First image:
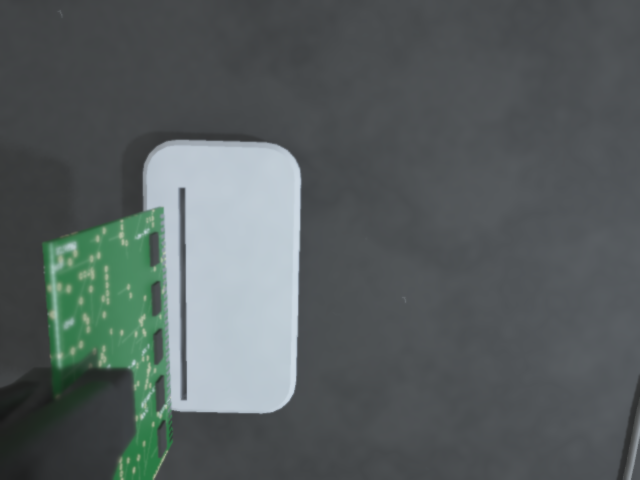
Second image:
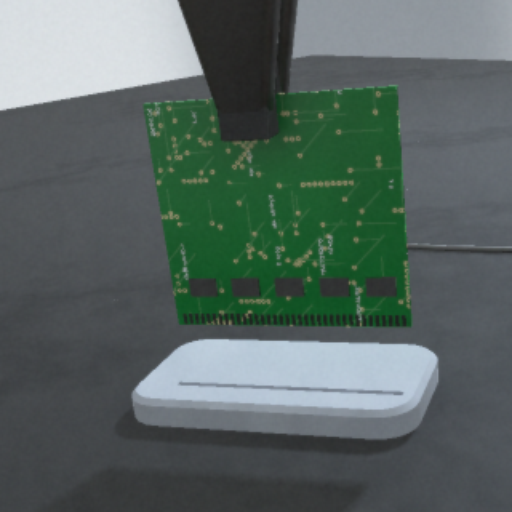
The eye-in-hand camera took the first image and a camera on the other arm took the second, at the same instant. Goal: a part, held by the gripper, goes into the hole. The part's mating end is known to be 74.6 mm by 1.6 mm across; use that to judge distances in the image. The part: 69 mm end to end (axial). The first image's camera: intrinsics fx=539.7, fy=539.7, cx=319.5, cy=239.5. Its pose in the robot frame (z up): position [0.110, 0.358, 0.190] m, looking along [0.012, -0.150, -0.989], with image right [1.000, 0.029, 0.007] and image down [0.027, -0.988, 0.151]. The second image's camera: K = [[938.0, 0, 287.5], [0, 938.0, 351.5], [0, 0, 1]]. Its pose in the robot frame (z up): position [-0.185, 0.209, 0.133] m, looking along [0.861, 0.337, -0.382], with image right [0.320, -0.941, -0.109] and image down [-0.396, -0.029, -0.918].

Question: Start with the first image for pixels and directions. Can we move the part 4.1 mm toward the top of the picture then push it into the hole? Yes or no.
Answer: Yes. It's already straight, so go ahead.
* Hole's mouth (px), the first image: [182, 297]
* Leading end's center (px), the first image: [166, 328]
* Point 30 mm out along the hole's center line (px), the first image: [157, 323]
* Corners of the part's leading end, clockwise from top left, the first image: [158, 211], [164, 211], [172, 436], [167, 436]
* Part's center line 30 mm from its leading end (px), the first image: [133, 365]
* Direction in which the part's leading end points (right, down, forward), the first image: [-0.01, -0.15, 0.99]
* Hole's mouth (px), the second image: [286, 388]
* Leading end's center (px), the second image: [291, 325]
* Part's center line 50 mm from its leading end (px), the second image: [272, 162]
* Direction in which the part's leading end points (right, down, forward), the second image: [0.11, 0.92, 0.38]
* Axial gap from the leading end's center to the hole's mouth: 21.4 mm
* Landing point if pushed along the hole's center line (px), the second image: [298, 388]
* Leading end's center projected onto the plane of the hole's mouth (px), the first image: [183, 308]
